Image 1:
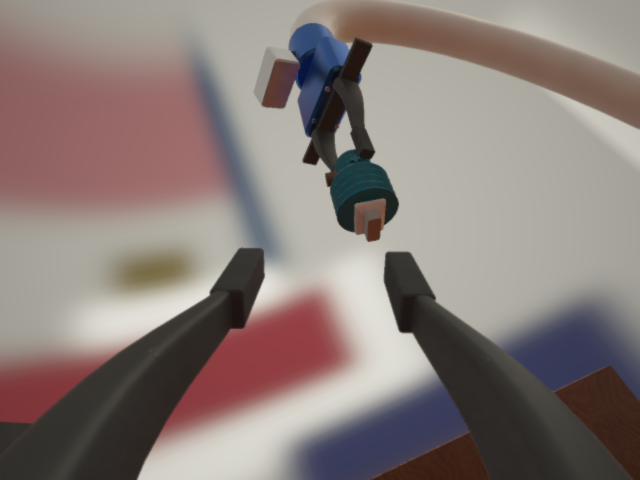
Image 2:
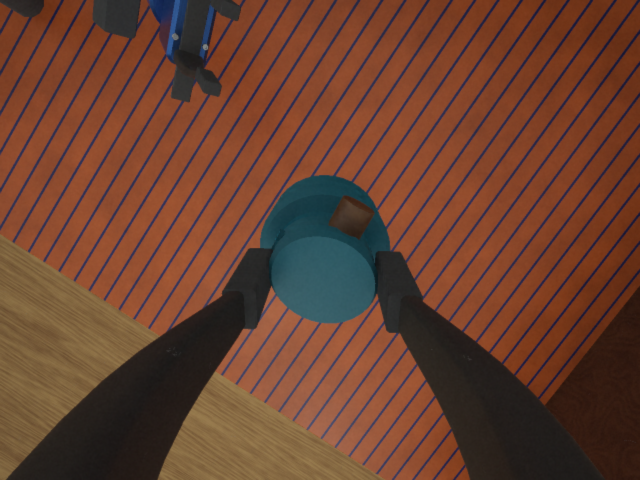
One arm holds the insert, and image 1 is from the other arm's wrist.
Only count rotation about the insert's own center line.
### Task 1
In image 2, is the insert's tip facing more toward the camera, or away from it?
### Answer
Away
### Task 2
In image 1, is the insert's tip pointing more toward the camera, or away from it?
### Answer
Toward
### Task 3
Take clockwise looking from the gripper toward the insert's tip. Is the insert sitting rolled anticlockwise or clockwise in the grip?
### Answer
Clockwise
